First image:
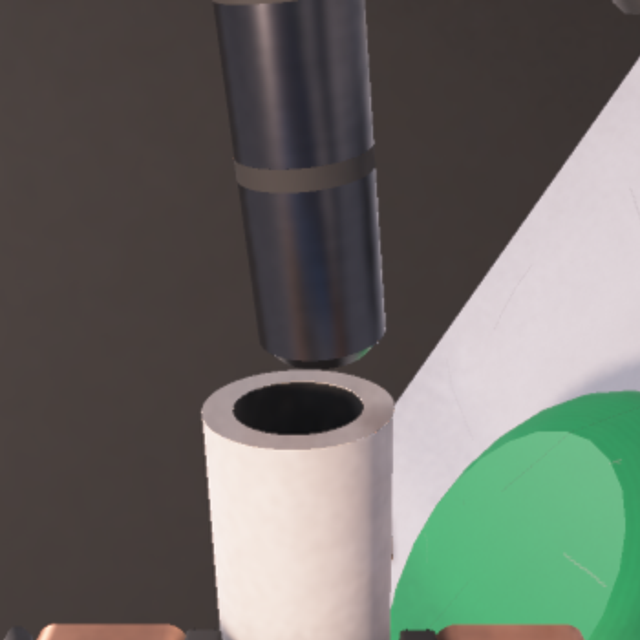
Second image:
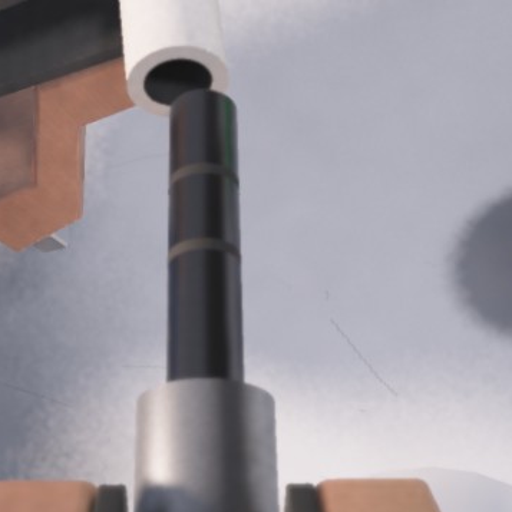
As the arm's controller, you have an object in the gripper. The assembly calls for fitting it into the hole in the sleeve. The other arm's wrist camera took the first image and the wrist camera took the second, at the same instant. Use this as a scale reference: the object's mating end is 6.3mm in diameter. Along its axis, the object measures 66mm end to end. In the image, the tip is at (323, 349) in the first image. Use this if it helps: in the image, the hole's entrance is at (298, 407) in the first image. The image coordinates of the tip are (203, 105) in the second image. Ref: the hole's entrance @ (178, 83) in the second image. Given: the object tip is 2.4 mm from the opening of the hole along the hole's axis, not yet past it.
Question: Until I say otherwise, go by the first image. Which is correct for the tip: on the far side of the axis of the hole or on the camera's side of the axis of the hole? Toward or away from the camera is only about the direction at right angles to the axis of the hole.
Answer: far side
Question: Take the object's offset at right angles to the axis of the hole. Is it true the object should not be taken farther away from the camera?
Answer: Yes
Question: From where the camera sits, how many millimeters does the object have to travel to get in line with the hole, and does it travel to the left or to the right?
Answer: 1 mm, to the left
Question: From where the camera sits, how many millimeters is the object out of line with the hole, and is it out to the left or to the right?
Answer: 1 mm, to the right
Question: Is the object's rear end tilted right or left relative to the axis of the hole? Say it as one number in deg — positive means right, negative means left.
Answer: -4
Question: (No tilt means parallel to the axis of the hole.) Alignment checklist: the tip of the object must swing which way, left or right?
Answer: left
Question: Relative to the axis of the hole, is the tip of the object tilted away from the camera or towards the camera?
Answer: away
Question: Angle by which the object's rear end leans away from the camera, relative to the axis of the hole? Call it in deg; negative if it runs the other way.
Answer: -4
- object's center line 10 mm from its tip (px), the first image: (303, 148)
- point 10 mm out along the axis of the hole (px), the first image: (291, 206)
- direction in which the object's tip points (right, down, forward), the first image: [0.10, 0.83, 0.54]
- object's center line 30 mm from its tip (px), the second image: (205, 405)
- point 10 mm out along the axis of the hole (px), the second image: (187, 173)
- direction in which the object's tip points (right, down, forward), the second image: [-0.01, -0.93, 0.38]
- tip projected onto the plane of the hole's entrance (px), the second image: (200, 84)
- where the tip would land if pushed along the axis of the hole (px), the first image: (324, 393)
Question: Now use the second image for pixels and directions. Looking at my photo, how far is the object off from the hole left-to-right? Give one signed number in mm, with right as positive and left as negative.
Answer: +2 mm
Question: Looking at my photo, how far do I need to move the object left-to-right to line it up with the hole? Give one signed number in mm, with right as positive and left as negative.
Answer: -2 mm
